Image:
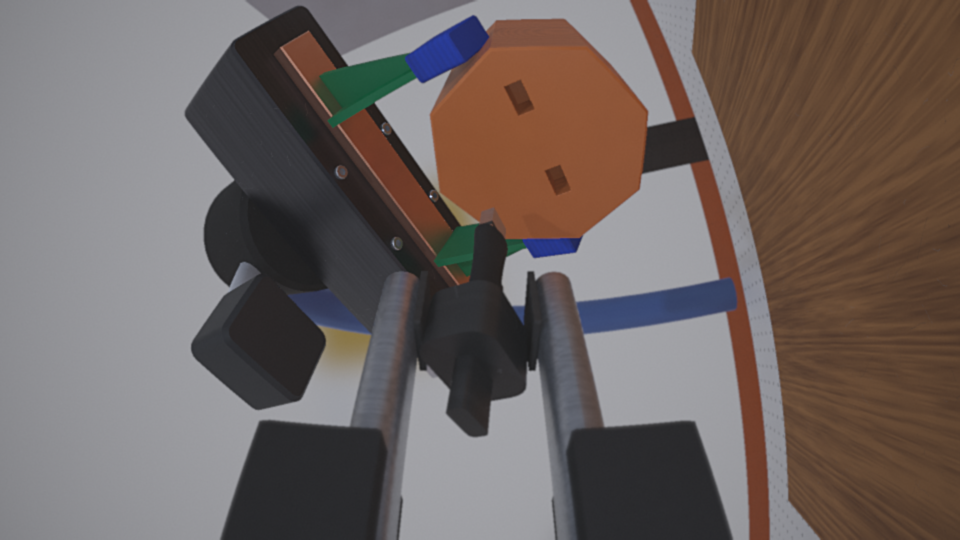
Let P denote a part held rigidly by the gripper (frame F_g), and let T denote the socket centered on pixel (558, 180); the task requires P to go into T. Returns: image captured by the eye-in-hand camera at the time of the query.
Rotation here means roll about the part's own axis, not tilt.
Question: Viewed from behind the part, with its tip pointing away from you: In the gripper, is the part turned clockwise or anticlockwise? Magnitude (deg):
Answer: 25.9 deg anticlockwise

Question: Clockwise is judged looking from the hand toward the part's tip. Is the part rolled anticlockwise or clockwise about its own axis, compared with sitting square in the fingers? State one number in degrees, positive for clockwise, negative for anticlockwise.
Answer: -25.9

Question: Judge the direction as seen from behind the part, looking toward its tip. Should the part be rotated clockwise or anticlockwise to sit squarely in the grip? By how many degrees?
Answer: 25.9 deg clockwise
